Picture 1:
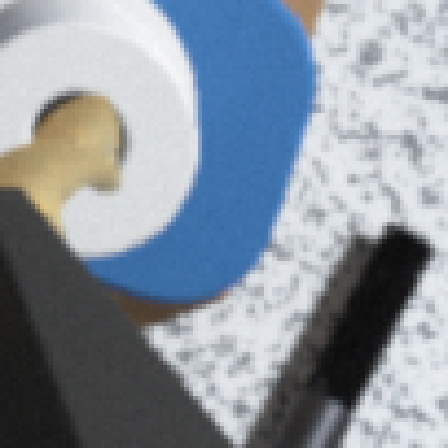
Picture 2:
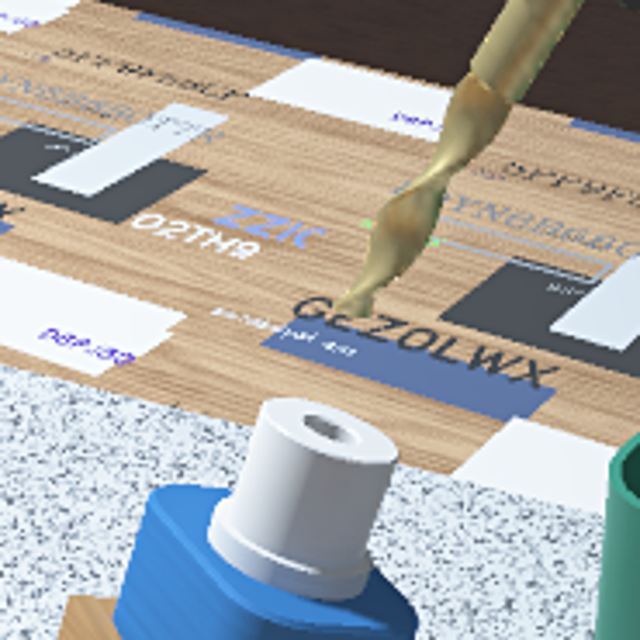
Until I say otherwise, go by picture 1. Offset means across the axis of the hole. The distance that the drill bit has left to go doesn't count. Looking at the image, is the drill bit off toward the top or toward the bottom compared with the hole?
It's off toward the top of the image.
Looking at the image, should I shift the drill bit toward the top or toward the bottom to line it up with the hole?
Shift it toward the bottom of the image.
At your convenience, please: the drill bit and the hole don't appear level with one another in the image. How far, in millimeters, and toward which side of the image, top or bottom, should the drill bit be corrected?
Toward the bottom, 4.7 mm
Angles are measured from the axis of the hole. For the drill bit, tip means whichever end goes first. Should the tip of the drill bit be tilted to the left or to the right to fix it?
The tip should be tilted to the left.
